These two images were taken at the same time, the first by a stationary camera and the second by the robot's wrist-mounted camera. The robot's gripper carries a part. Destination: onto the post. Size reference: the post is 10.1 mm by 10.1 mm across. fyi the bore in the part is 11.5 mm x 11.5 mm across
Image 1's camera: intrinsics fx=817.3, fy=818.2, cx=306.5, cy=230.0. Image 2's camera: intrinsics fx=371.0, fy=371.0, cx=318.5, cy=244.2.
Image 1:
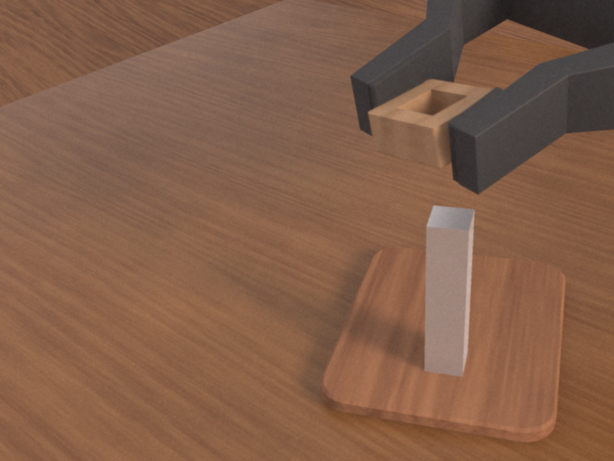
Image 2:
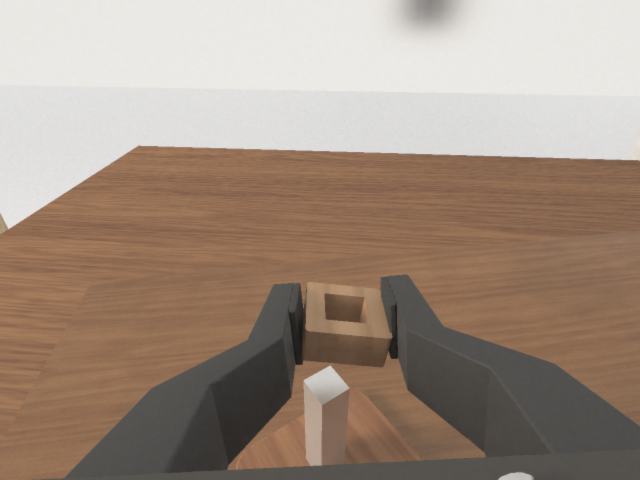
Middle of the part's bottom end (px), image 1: (437, 141)
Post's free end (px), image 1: (450, 217)
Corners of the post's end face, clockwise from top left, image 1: (433, 205), (474, 209), (469, 230), (426, 226)
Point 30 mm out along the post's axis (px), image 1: (454, 102)
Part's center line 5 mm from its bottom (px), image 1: (434, 121)
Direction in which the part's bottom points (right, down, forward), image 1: [0.22, 0.85, 0.48]
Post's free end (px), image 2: (326, 384)
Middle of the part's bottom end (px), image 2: (340, 336)
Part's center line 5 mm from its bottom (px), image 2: (343, 322)
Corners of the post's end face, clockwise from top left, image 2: (303, 380), (330, 365), (349, 388), (321, 405)
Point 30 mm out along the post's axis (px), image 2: (327, 311)
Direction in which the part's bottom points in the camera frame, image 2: [-0.13, 0.88, 0.46]
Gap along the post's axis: 19.6 mm
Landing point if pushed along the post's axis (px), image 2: (338, 381)
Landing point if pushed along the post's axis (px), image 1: (436, 213)

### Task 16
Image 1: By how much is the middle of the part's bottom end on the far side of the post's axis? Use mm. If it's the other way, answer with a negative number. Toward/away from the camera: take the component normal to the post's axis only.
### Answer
1.7

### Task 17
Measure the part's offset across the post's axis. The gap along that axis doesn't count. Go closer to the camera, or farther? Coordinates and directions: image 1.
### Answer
Closer.

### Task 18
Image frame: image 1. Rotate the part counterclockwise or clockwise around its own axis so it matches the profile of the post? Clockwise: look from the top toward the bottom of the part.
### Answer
Counterclockwise

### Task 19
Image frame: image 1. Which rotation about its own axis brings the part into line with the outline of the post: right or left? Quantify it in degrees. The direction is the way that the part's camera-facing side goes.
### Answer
Right, 34 degrees

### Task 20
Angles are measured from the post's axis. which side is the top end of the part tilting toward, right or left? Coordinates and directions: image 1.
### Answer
left

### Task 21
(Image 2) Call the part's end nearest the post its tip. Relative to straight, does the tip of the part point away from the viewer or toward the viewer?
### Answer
toward

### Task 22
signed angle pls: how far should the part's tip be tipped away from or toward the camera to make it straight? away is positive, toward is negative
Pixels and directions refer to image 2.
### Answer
+6°

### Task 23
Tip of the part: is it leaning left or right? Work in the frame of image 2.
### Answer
Left.

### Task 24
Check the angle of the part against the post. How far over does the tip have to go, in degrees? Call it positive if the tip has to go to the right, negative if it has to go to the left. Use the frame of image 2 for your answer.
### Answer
+7°

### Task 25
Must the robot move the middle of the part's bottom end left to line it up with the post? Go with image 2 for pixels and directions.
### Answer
Yes

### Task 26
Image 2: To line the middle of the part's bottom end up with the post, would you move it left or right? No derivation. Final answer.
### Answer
Left
